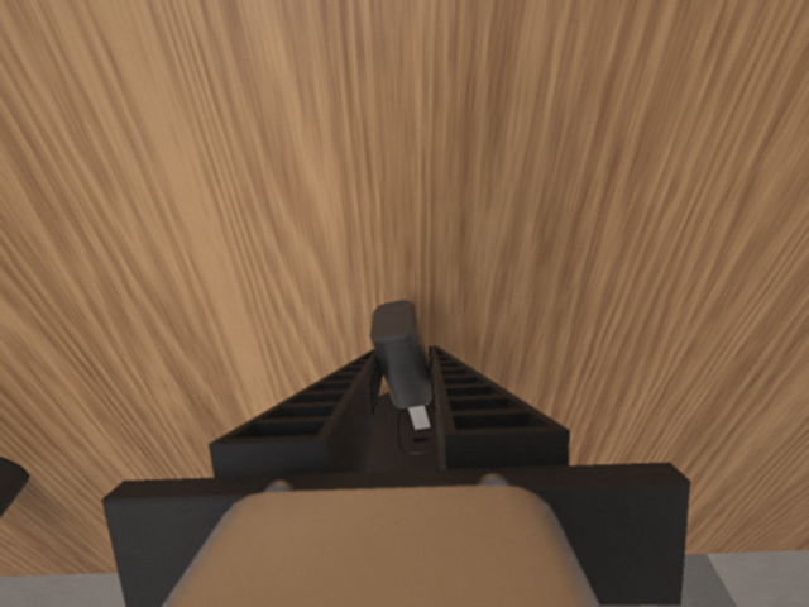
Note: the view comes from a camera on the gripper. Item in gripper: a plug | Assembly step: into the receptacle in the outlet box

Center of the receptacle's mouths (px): (420, 428)
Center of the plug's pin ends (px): (422, 415)
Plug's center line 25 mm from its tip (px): (409, 374)
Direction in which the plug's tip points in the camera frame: [0.23, 0.82, 0.53]
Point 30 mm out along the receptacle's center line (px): (412, 387)
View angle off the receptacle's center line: 35°
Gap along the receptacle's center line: 2.0 cm
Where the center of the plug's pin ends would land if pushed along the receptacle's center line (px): (426, 441)

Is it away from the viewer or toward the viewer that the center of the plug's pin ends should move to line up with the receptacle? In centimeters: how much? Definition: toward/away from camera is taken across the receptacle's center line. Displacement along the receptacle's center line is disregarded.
Away, 0.8 cm

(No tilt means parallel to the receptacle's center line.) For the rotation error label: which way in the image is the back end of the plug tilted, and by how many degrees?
Left, 5°

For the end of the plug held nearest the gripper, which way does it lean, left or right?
left

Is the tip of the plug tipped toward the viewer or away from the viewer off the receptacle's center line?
Toward

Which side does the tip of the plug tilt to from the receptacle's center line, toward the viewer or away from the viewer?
Toward

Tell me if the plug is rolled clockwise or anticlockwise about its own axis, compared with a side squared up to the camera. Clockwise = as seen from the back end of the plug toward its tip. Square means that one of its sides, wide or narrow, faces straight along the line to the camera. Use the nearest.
Clockwise
